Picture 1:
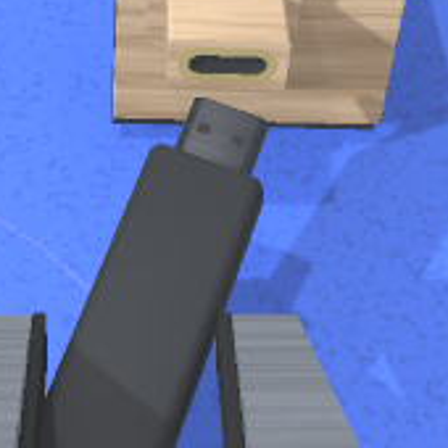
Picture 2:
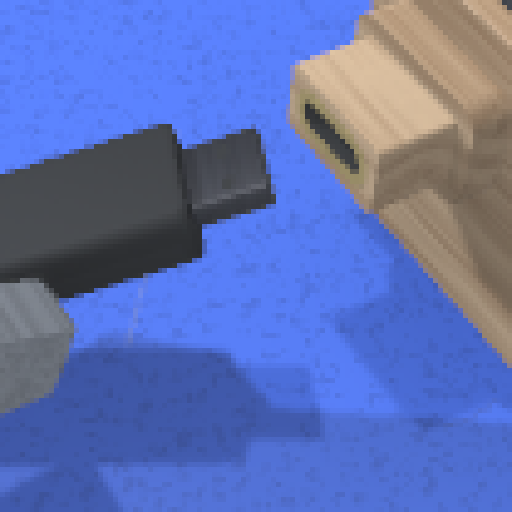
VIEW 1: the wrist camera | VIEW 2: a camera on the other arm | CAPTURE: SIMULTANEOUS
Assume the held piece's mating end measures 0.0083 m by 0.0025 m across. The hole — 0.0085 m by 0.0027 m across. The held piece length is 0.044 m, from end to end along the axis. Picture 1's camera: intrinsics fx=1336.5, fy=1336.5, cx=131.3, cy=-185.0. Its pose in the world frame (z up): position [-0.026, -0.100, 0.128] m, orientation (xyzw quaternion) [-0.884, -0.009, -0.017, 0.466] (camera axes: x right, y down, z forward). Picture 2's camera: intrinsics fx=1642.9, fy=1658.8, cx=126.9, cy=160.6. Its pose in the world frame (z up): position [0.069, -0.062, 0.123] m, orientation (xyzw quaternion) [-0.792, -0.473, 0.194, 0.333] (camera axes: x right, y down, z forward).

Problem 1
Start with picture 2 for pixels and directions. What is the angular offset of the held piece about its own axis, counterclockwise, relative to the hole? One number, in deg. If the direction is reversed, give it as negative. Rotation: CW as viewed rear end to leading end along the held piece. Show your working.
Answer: Across its leading end, its midline runs from (258, 130) to (274, 200)
Matched to the hole, that would run from (258, 128) to (275, 201)
So it's rolled about 2° counterclockwise
Answer: 2
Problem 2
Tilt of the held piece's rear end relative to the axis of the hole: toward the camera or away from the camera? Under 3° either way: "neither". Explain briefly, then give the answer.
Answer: If it were straight, the held piece would be seen about 65° from end-on
It's seen about 94° from end-on
Its rear end leans 94 - 65 = 29° away from the camera, so its leading end points toward the camera
Answer: away
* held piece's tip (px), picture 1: (232, 111)
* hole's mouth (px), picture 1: (227, 65)
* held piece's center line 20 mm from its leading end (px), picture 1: (160, 293)
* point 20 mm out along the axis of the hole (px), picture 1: (240, 216)
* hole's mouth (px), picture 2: (331, 138)
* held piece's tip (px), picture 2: (266, 164)
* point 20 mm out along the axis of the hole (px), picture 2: (127, 218)
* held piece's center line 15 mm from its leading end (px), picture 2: (99, 215)
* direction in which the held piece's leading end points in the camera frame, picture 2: [0.94, -0.29, -0.16]
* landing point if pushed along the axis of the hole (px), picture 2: (331, 138)
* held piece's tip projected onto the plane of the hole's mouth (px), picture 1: (228, 65)
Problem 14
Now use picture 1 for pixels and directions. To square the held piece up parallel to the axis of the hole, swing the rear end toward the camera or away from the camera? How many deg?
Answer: 17° toward
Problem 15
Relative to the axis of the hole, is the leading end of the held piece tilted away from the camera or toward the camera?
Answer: toward
